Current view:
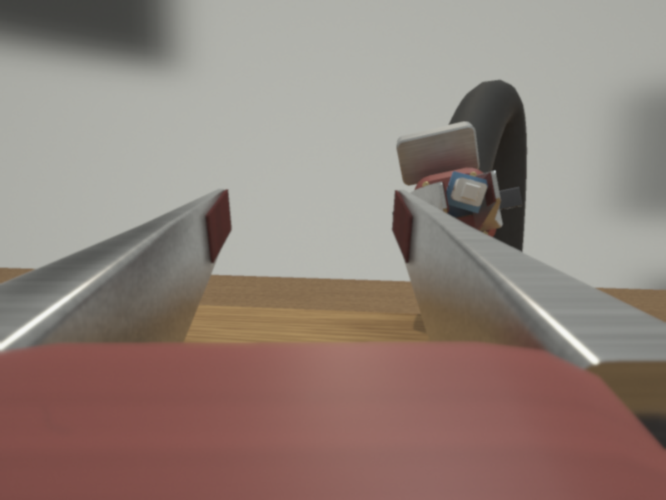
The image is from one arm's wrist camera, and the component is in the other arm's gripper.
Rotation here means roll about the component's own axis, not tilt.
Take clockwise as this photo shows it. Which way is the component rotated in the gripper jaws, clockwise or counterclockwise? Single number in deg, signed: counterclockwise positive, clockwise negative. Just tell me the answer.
-28

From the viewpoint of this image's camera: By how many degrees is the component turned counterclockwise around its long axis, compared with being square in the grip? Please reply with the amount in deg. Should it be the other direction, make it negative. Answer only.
-28
